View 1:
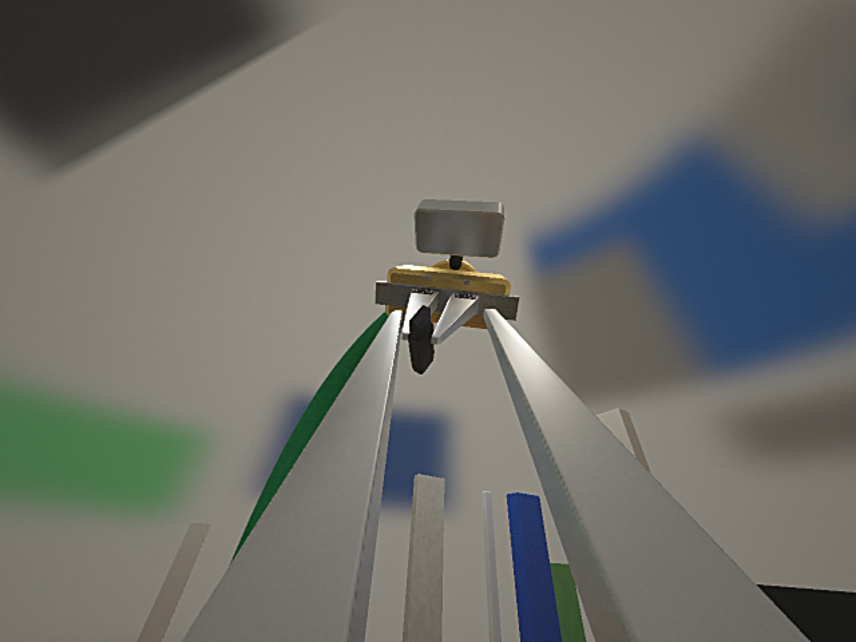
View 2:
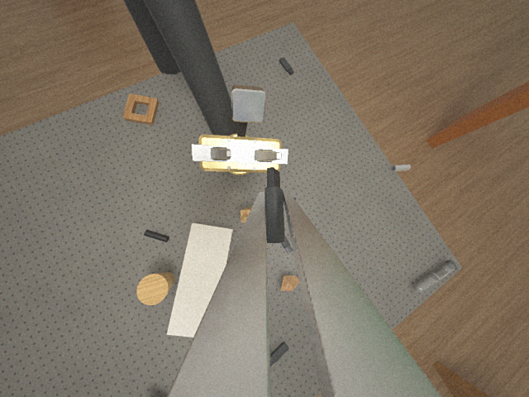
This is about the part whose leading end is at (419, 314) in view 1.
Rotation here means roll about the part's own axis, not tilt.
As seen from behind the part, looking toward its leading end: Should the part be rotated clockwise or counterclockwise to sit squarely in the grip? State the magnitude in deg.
Clockwise, 23°

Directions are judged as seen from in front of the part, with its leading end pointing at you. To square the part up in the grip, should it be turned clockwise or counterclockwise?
Counterclockwise

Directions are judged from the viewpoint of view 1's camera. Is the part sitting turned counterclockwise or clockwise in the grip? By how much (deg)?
Clockwise, 23°

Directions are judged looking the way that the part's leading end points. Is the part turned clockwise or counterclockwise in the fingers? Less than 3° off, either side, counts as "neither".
Counterclockwise
